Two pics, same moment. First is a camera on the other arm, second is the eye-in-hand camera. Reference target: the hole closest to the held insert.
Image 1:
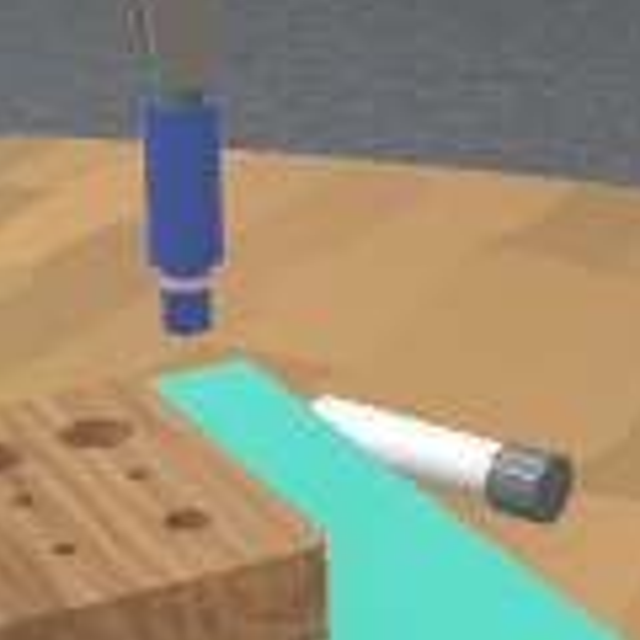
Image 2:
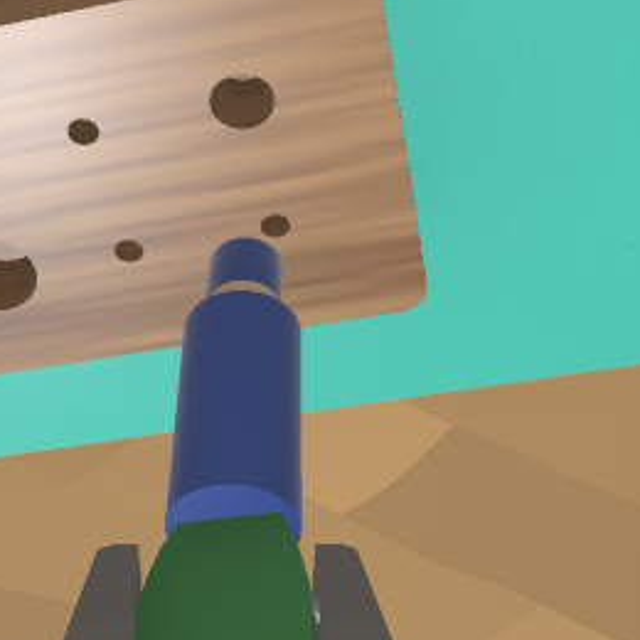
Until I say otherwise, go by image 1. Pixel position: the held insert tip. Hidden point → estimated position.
(187, 328)
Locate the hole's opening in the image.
(187, 520)
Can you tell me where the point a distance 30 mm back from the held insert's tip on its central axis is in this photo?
(181, 114)
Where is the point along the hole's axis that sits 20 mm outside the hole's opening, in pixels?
(178, 391)
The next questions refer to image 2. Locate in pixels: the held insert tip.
(245, 264)
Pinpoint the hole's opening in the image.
(242, 101)
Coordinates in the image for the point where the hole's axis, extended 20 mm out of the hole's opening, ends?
(242, 216)
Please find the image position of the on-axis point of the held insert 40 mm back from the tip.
(228, 618)
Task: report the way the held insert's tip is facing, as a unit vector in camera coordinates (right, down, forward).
[0.04, -0.68, 0.73]
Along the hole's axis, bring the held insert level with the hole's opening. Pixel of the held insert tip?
(245, 88)
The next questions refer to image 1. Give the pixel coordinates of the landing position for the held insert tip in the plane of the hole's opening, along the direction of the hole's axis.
(200, 519)
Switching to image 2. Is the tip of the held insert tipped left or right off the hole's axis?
right
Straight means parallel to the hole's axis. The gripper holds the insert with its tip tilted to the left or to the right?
The tip is tilted to the right.
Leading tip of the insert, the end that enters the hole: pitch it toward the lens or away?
Toward the lens
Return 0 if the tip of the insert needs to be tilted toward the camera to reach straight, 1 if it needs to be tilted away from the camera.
0
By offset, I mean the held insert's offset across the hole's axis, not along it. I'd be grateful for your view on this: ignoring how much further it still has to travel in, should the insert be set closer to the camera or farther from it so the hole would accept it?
farther
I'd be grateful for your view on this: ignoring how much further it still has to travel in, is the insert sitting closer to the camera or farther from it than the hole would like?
closer
